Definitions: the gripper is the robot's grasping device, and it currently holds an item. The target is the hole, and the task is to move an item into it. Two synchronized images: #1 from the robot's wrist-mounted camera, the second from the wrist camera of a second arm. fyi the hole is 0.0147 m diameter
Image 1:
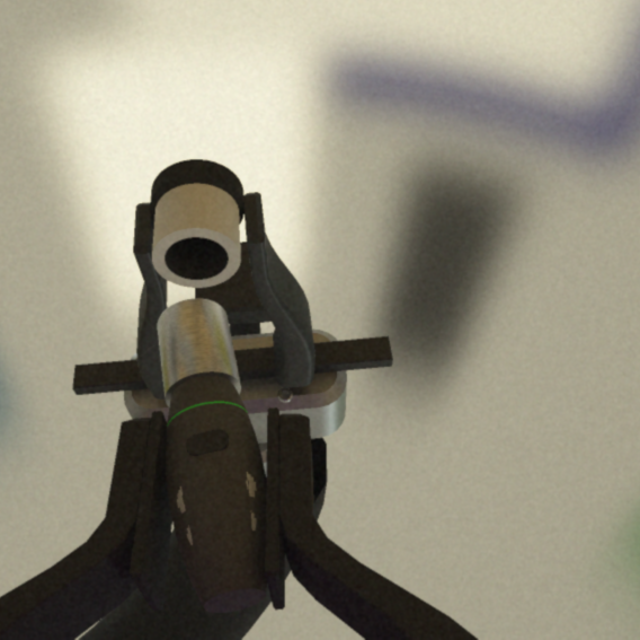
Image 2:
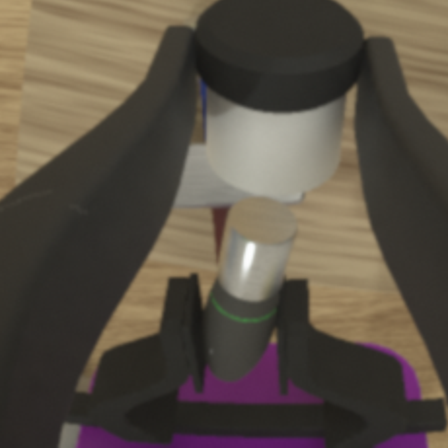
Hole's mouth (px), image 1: [196, 259]
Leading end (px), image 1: [192, 320]
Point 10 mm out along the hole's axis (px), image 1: [196, 291]
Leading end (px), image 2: [263, 219]
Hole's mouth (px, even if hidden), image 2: [273, 151]
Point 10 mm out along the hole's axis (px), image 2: [271, 197]
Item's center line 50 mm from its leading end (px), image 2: [229, 360]
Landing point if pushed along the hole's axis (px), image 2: [268, 107]
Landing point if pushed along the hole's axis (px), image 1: [194, 223]

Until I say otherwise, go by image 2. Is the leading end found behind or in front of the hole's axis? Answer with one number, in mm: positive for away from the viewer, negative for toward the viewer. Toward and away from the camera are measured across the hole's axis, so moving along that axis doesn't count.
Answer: +12

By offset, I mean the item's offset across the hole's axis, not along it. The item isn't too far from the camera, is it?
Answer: Yes, it is.

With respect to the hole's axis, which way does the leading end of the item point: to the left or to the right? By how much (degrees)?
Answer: Right, 8 degrees

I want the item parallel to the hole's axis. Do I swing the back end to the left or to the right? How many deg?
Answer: Right, 8 degrees

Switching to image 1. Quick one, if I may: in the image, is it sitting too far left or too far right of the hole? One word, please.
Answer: left
